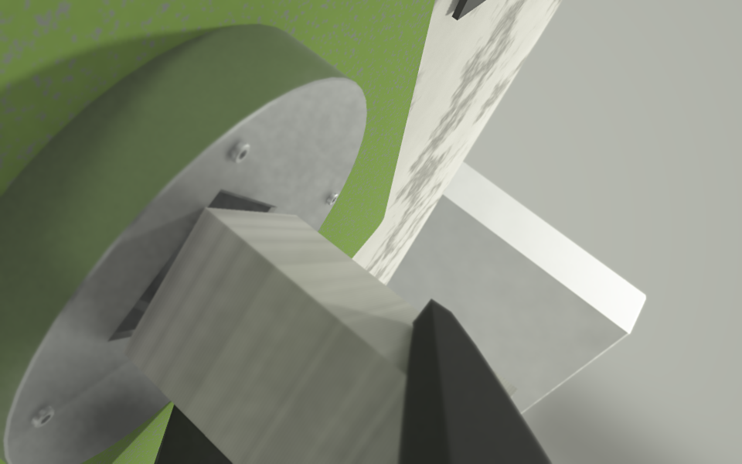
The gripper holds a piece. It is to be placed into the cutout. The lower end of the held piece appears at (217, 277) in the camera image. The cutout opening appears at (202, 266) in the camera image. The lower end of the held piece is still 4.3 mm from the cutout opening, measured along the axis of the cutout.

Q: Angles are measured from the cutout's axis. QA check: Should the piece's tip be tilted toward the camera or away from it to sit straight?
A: The tip should be tilted 10.5° toward the camera.
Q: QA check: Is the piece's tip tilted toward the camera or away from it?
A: The tip is tilted 10.5° away from the camera.
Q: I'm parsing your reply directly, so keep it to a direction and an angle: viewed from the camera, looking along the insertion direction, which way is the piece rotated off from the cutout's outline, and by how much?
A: counterclockwise 10.1°
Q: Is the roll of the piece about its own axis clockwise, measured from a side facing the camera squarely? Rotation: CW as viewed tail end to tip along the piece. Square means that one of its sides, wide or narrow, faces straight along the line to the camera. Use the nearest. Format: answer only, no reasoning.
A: No
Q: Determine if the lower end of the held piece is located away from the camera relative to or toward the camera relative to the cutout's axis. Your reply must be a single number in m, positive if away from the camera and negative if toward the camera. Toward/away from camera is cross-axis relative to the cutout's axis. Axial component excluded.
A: 0.0001
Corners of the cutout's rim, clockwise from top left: (220, 193), (274, 209), (189, 321), (112, 337)
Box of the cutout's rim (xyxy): [112, 193, 274, 337]
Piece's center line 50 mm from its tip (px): (380, 421)
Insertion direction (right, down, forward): [-0.78, -0.61, 0.15]
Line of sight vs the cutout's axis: 71.8 deg
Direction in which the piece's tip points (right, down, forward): [-0.75, -0.57, 0.33]
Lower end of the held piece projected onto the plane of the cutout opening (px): (203, 266)
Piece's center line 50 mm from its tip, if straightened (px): (386, 417)
